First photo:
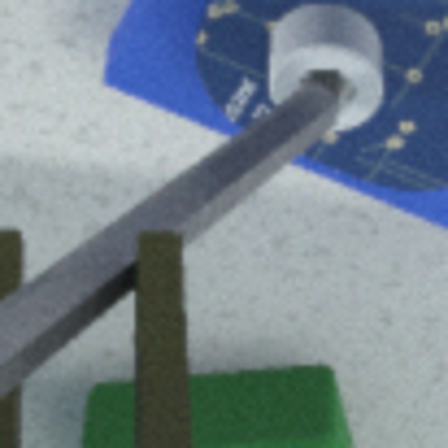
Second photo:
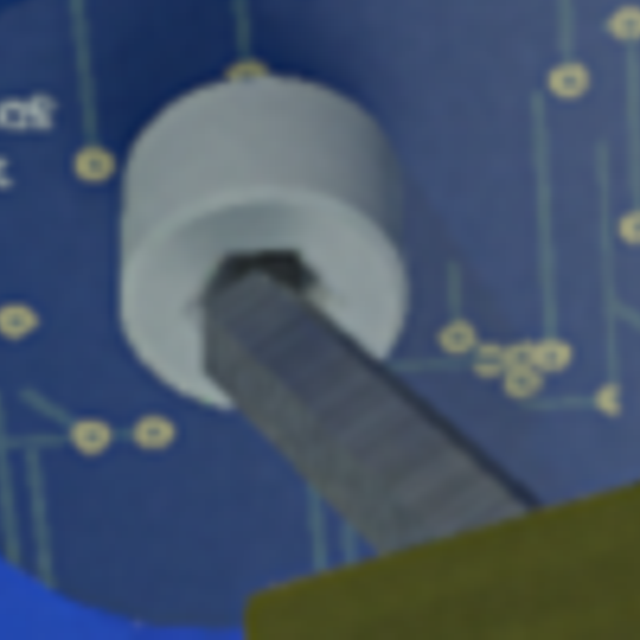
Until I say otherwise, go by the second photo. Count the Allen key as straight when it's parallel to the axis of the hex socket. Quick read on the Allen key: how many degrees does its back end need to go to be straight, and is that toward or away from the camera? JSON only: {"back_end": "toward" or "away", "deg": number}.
{"back_end": "away", "deg": 29}
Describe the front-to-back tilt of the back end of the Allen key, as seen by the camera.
Leaning toward the camera
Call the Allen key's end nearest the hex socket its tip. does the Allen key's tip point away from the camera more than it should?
yes
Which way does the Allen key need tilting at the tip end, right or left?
Right
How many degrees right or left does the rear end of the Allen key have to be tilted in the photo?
12° left.
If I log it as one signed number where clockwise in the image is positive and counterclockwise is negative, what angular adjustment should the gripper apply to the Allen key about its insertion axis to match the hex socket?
23°
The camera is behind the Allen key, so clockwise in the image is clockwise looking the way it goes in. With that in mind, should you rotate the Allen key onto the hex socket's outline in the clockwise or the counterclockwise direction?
Rotate it in the clockwise direction.
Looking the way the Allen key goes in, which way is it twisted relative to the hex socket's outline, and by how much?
Counterclockwise, 23°
